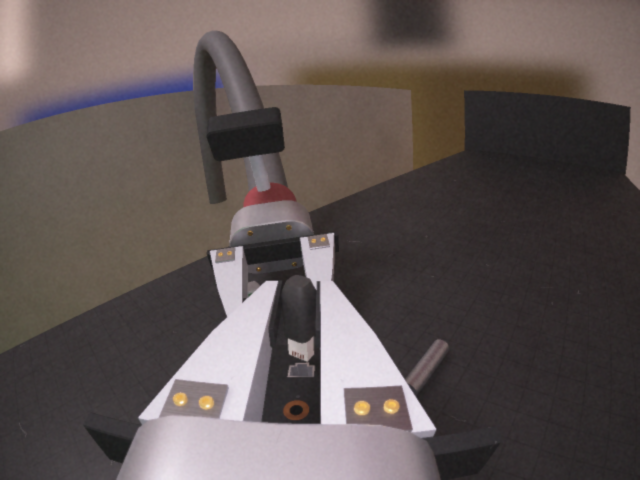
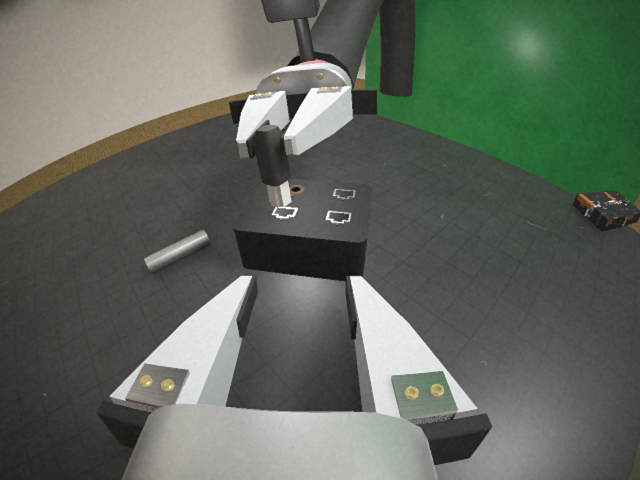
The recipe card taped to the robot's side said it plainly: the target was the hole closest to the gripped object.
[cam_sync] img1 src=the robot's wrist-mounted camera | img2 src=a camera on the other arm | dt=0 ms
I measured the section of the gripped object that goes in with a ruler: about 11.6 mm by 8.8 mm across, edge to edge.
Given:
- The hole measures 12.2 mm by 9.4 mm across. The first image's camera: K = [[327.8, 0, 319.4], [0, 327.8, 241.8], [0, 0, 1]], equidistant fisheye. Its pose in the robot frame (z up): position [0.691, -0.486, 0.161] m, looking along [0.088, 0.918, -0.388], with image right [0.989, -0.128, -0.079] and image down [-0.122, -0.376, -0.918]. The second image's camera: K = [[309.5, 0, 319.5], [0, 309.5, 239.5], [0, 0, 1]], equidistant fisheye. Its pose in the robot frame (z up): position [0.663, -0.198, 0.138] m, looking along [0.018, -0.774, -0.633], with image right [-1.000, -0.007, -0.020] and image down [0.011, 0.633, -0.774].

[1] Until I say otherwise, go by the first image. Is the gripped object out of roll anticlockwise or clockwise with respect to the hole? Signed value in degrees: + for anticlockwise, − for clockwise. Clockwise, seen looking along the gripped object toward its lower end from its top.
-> -26.1

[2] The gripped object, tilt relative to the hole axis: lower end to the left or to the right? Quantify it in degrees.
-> left, 4.3°

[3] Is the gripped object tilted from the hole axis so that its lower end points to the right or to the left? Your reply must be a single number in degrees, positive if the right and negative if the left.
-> -4.3

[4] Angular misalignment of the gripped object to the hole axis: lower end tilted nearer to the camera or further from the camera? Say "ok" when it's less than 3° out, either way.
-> ok

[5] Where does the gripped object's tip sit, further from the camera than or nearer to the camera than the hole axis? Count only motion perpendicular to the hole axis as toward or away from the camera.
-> further

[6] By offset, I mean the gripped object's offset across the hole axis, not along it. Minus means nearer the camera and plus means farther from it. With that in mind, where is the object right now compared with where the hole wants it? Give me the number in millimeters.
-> +4 mm
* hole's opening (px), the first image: [301, 371]
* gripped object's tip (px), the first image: [301, 354]
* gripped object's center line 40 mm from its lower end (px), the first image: [298, 292]
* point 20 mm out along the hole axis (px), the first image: [296, 344]
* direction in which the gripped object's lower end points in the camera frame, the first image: [0.00, 0.92, 0.40]
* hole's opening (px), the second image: [284, 211]
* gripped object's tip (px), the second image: [280, 202]
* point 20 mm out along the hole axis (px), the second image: [282, 183]
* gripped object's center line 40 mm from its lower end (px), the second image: [268, 138]
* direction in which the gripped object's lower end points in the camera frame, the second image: [0.10, 0.79, 0.61]
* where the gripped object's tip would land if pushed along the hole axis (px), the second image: [282, 214]
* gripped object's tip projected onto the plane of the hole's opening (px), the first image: [303, 366]
